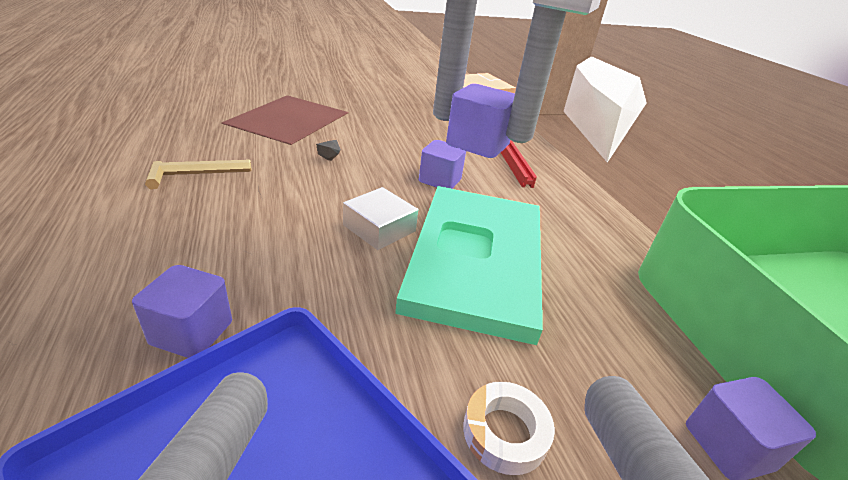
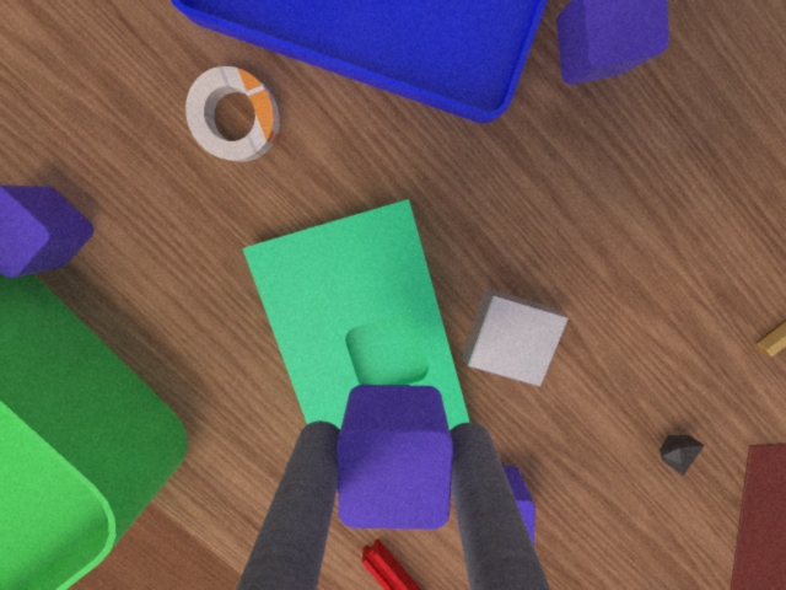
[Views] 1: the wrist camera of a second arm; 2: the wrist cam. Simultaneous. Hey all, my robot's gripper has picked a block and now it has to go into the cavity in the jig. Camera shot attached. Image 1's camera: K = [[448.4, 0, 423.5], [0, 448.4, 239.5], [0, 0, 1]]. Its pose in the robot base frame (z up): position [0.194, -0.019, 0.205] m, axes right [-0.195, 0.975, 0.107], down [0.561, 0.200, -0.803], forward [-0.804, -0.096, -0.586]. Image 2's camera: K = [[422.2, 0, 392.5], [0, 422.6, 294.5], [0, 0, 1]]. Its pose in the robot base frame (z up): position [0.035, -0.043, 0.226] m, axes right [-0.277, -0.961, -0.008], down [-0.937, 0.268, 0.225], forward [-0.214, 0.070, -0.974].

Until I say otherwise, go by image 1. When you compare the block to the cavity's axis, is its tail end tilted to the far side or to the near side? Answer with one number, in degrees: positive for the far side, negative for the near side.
-0.1

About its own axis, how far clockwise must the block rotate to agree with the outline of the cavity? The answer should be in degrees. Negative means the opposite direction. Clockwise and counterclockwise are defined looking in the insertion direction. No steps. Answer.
-16.8

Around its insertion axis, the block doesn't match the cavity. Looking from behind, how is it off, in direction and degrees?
Clockwise by 16.8°

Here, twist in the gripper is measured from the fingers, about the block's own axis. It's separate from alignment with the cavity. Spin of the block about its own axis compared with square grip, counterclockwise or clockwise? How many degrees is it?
Clockwise, 0.4°
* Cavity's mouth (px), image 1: (465, 239)
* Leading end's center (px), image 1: (478, 143)
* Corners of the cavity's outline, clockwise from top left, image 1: (443, 219), (494, 229), (490, 260), (434, 249)
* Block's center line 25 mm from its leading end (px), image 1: (487, 96)
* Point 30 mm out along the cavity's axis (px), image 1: (474, 196)
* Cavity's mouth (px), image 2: (387, 354)
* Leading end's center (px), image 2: (394, 426)
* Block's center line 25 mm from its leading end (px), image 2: (394, 480)
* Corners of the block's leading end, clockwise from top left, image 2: (348, 383), (442, 384), (439, 468), (349, 466)
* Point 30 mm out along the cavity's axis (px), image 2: (385, 383)
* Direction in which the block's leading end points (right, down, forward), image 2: [0.01, -0.22, 0.97]
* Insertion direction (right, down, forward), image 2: [0.01, -0.23, 0.97]
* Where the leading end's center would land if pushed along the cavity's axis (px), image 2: (395, 353)
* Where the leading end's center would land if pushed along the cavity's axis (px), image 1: (460, 237)
